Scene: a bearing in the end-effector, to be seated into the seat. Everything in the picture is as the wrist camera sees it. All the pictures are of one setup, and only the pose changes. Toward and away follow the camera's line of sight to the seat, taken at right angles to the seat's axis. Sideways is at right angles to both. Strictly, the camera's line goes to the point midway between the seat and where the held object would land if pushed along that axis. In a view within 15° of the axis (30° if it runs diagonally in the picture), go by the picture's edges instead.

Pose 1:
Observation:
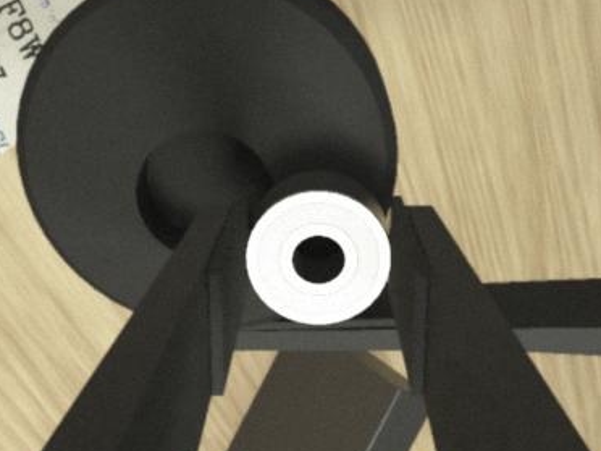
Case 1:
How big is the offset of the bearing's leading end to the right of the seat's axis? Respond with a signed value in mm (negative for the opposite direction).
+21.8
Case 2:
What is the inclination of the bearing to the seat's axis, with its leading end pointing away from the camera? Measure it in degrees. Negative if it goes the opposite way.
0
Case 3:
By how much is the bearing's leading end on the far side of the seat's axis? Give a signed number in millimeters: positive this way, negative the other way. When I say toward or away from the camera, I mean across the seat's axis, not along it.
+2.9
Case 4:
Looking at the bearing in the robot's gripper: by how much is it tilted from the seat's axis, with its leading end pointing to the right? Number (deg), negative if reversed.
0
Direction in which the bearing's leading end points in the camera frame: [-0.01, -0.37, 0.93]

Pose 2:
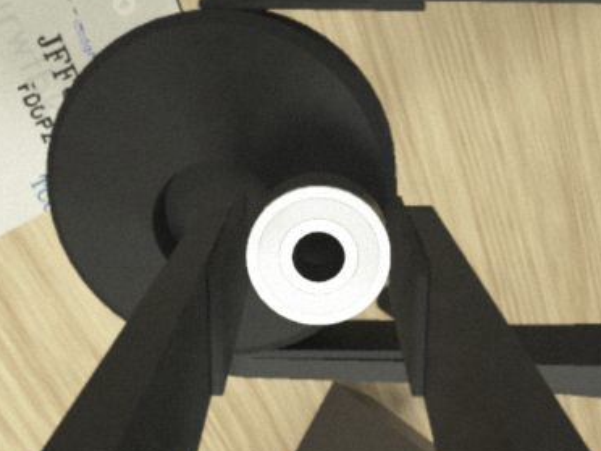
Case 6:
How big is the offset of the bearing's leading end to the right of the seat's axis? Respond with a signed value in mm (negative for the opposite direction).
+18.9
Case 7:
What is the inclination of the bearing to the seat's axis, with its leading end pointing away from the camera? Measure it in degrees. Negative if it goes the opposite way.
+2
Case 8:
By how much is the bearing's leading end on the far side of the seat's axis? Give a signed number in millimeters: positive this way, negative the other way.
-9.3
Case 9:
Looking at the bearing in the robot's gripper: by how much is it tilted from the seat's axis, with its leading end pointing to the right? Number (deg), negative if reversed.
-4
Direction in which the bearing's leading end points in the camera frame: [-0.01, -0.27, 0.96]
